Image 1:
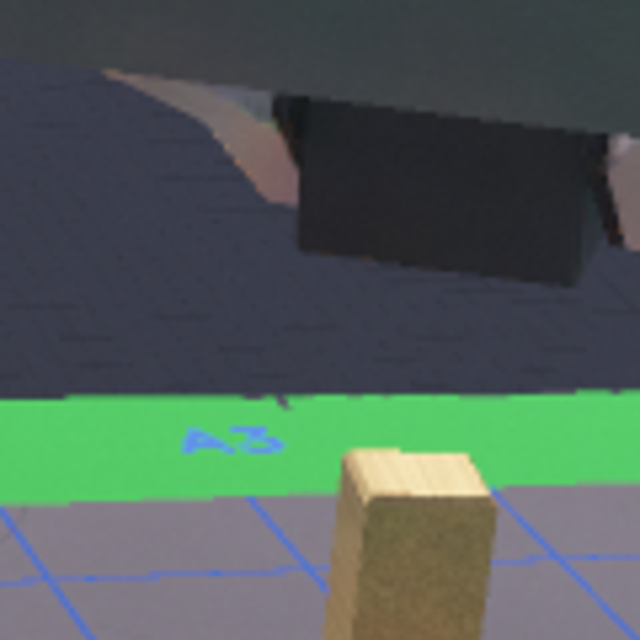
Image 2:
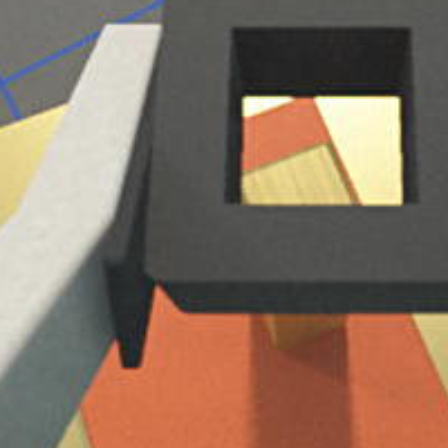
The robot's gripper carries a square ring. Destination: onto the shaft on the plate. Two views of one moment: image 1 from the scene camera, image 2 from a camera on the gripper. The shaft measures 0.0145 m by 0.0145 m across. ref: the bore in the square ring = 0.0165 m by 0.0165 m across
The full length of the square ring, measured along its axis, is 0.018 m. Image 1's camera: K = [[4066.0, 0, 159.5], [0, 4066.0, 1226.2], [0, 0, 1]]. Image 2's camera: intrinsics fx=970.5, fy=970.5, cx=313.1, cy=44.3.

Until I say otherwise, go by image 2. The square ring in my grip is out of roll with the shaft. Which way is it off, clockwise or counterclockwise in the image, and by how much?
Clockwise, by 23°.

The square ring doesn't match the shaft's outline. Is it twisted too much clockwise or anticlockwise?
clockwise

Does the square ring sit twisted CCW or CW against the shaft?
It sits twisted 23° CW.

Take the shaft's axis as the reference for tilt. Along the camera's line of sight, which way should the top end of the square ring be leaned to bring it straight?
Away from the camera

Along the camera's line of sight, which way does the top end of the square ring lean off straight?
Toward the camera

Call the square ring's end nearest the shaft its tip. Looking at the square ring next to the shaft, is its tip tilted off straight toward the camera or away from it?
Its tip is tilted off away from the camera.

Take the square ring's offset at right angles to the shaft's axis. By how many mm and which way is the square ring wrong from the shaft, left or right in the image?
2.3 mm right

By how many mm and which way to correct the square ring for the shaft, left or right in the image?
2.3 mm left

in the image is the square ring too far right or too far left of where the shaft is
too far right

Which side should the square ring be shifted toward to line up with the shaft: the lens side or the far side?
the far side

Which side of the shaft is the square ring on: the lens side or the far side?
the lens side
